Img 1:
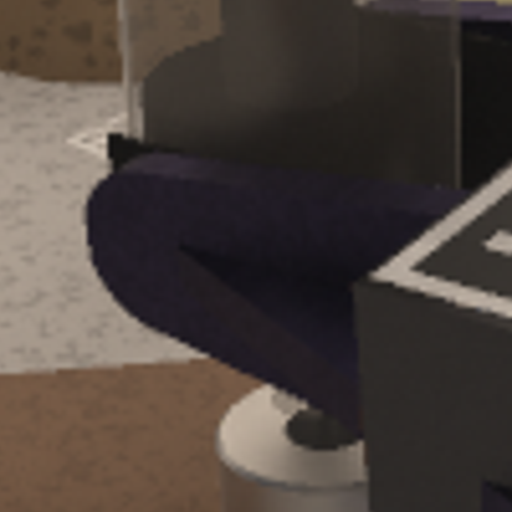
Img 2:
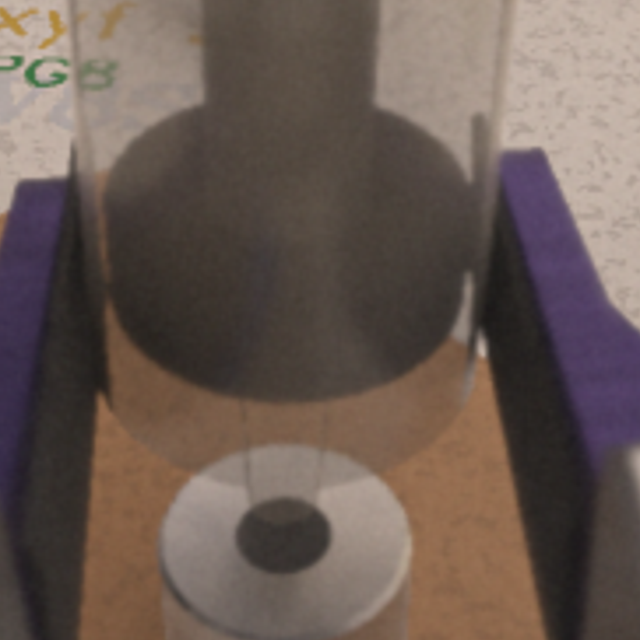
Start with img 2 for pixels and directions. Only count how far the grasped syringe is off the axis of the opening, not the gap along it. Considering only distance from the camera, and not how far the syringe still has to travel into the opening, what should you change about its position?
Move it closer to the camera
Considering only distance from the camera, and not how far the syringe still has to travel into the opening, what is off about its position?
It is too far from the camera
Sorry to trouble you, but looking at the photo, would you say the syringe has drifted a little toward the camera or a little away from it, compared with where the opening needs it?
away
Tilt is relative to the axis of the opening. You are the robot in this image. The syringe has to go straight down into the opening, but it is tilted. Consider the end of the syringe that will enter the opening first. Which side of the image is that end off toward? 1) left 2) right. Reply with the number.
1
